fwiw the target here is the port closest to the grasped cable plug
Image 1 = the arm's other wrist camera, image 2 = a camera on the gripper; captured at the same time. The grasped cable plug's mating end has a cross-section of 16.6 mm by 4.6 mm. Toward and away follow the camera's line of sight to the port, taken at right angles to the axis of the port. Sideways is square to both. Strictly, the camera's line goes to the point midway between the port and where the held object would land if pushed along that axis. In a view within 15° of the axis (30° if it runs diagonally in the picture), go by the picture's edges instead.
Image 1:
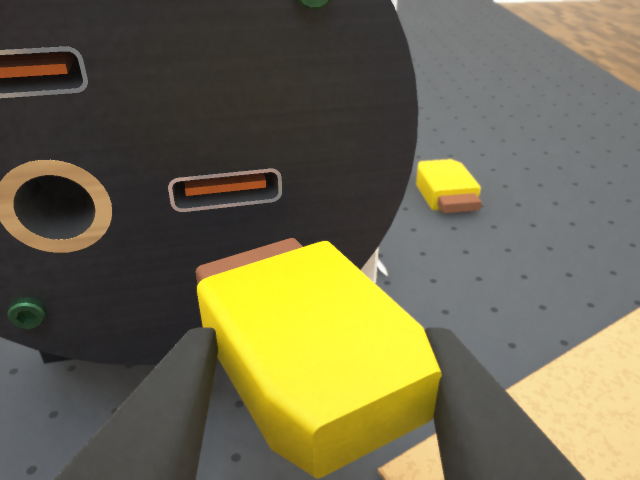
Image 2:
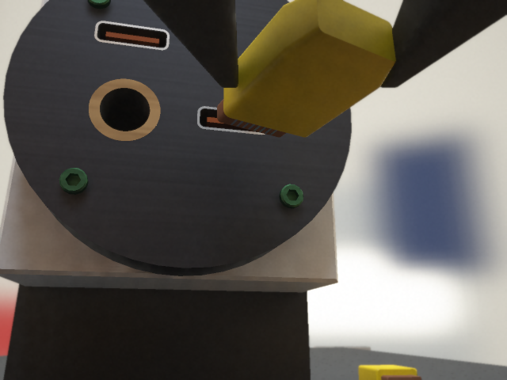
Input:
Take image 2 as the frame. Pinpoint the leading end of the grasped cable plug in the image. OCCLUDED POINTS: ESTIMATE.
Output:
(250, 121)

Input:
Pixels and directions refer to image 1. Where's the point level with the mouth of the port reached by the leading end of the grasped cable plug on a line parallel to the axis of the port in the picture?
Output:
(239, 220)

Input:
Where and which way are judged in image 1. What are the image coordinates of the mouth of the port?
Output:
(226, 190)

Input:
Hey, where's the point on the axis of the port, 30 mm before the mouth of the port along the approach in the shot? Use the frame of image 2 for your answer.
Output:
(261, 50)

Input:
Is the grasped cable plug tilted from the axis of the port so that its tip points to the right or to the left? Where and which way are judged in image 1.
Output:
left

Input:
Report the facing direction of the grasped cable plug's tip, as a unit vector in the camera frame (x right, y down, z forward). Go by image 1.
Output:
[-0.49, -0.46, 0.74]

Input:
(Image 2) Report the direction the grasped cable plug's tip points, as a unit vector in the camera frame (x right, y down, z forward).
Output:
[-0.49, 0.30, 0.81]

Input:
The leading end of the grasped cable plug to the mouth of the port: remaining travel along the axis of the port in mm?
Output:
12.4 mm

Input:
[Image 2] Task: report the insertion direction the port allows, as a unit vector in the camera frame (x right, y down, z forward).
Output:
[-0.22, 0.30, 0.93]

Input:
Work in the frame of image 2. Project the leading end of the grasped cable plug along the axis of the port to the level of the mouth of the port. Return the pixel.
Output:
(239, 143)

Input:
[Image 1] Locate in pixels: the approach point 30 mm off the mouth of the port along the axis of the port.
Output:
(247, 308)

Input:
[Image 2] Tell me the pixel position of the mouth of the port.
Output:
(233, 120)

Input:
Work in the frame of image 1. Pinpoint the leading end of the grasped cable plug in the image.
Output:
(248, 262)

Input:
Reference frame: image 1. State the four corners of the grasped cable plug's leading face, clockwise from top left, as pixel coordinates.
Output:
(194, 266), (295, 235), (296, 259), (198, 291)

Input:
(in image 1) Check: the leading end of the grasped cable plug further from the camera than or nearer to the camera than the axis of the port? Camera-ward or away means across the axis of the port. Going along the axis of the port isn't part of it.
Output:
further

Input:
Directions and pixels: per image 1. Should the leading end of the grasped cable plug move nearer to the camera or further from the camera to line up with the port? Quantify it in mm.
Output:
6.3 mm nearer

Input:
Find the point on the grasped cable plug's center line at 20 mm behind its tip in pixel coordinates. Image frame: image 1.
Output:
(310, 339)

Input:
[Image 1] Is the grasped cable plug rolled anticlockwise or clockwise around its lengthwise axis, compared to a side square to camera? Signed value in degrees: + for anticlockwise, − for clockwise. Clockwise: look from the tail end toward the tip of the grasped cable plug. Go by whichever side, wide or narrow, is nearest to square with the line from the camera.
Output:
-27

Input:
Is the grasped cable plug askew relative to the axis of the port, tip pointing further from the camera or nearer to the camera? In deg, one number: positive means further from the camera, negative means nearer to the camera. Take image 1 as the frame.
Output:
+1

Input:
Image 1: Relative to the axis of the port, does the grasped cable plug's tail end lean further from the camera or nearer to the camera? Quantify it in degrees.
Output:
1° nearer

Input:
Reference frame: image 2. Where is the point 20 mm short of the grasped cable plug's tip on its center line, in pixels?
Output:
(302, 75)

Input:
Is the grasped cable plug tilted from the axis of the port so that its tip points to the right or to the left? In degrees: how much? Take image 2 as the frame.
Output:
15° left

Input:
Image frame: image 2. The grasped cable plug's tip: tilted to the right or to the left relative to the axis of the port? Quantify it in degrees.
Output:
15° left

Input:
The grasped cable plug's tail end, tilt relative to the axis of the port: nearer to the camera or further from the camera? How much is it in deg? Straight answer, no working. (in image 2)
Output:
8° further

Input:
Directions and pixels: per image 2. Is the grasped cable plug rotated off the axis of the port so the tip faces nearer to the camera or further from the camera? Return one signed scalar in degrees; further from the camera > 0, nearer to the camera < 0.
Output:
-8
